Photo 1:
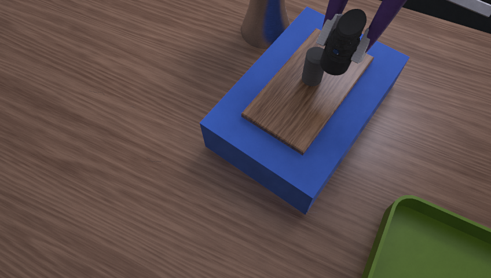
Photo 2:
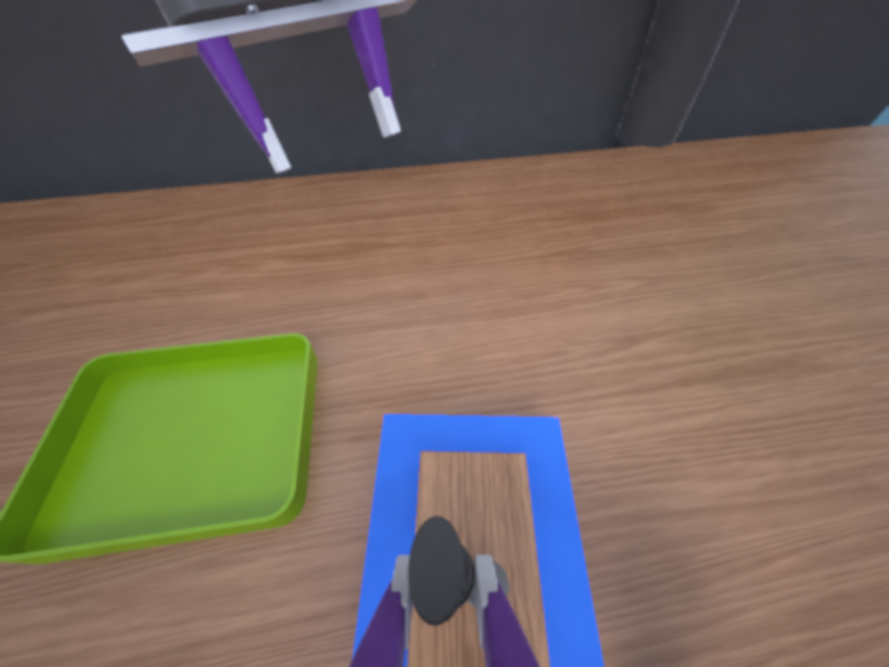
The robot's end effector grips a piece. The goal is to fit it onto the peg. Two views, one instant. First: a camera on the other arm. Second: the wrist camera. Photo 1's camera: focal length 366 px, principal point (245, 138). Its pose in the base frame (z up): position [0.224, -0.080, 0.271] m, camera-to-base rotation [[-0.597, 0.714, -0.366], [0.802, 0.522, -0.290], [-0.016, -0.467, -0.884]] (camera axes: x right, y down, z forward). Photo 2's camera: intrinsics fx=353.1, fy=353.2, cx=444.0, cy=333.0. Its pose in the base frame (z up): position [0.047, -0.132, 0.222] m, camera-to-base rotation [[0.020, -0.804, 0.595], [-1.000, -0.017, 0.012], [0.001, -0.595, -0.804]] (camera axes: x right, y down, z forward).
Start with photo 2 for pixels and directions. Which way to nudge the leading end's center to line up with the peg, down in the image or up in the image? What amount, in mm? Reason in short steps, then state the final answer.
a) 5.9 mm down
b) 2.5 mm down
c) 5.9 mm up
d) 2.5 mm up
Leading end at (447, 575), peg at (487, 584)
Gap along the axis ≈ 1.0 mm
Pushed straight on, it lands at (447, 575)
Its miss has a component of 8.2 px up in the image
Scale that way ≈ 3.31 px/mm
Offset = 8.2 / 3.31 = 2.5 mm
=> b
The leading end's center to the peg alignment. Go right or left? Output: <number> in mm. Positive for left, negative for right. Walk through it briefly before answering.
Leading end at (447, 575), peg at (487, 584)
Gap along the axis ≈ 1.0 mm
Pushed straight on, it lands at (447, 575)
Its miss has a component of 40.2 px left
Scale that way ≈ 2.72 px/mm
Offset = 40.2 / 2.72 = 14.8 mm
=> -14.8
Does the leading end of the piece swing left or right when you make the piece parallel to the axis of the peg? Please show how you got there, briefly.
Leading end at (447, 575)
30 mm back along its center line: (439, 569)
If it were straight, that would be at (447, 571)
The difference has a component of 8.2 px left
At about 3.33 px/mm, that's 8.2 / 3.33 = 2.5 mm
Its back end leans asin(2.5 / 30) = 5° that way, so its leading end points right
=> Left
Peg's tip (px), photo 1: (317, 53)
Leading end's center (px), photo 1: (334, 63)
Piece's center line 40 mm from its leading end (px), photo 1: (351, 24)
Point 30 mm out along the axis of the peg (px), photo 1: (324, 22)
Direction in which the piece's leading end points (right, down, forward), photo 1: [-0.04, 0.41, 0.91]
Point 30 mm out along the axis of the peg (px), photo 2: (497, 581)
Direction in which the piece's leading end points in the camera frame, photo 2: [0.08, 0.60, 0.79]
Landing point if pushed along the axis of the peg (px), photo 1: (333, 64)
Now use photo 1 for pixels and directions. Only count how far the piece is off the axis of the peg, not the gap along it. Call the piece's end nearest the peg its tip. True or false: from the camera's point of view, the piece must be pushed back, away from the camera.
True
